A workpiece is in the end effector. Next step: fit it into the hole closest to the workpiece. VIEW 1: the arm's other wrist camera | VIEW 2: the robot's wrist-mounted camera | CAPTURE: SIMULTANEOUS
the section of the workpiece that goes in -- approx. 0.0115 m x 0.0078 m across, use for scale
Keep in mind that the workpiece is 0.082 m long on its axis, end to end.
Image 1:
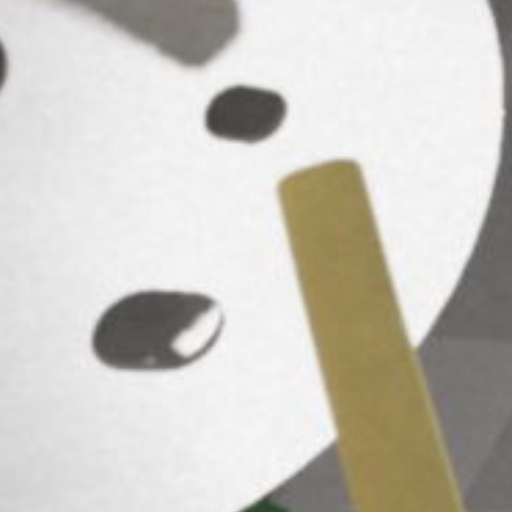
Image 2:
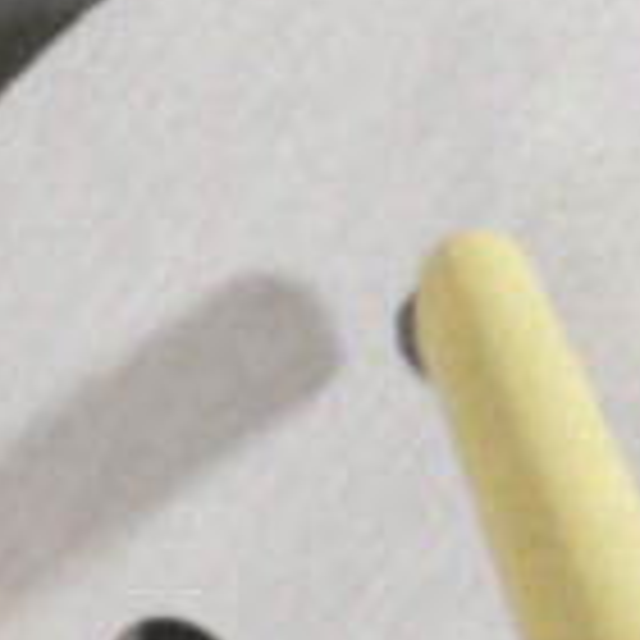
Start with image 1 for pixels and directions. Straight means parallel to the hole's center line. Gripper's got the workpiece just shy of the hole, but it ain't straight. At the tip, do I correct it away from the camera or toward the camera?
Away
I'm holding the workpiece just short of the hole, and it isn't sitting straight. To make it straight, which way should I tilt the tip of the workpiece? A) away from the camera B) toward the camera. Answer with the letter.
A
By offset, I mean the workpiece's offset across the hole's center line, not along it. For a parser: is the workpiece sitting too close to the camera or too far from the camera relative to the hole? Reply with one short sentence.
It is too far from the camera.
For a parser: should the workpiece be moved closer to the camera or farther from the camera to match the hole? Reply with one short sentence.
It should be moved closer to the camera.
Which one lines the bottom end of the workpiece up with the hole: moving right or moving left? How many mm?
left, 2.7 mm
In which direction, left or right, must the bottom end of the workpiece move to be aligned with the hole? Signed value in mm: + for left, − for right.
2.7
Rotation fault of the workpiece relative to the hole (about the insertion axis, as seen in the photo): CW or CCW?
CCW
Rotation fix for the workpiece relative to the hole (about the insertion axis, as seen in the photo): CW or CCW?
CW
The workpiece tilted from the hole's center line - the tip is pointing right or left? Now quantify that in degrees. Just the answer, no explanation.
right, 18°
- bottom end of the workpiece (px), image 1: (319, 179)
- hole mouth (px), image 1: (246, 114)
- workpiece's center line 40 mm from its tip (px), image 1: (397, 470)
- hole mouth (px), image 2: (460, 318)
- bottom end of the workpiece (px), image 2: (472, 305)
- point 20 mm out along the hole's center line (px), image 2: (419, 367)
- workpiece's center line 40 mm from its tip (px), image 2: (591, 603)
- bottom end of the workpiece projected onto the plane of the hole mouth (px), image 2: (498, 274)
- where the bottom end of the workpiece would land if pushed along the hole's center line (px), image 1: (275, 120)
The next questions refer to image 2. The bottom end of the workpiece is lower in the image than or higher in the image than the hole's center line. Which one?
higher
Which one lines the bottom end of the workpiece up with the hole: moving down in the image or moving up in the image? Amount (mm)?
down, 3.4 mm
